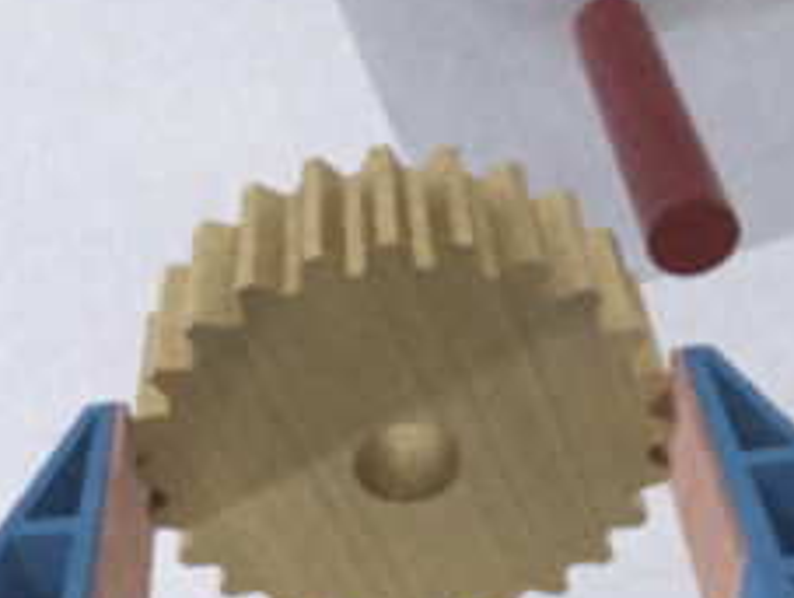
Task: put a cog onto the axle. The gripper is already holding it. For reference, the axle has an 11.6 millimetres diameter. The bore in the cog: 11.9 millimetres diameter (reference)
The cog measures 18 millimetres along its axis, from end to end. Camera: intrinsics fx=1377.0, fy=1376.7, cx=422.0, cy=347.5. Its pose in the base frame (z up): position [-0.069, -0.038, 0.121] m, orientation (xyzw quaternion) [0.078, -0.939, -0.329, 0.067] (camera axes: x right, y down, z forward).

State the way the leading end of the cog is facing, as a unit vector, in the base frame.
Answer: [0.00, -0.01, -1.00]
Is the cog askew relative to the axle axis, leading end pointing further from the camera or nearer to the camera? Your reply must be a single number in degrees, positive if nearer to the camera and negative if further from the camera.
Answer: 1
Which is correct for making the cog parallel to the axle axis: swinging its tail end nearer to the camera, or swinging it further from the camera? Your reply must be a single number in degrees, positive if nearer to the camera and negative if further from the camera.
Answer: 1
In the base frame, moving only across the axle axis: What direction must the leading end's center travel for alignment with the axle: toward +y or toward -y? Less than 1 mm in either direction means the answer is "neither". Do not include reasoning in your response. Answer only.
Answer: -y
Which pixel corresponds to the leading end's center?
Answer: [398, 358]
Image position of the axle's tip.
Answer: [693, 239]
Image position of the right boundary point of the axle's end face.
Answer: [740, 227]
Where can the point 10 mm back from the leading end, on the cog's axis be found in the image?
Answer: [403, 416]
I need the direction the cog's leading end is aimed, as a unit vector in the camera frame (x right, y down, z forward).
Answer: [-0.07, -0.64, 0.77]
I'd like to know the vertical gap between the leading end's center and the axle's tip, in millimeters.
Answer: 10.3
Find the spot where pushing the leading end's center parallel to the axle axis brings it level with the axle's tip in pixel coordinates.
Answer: [393, 305]
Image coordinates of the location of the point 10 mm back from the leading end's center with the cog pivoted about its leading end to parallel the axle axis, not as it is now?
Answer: [403, 415]
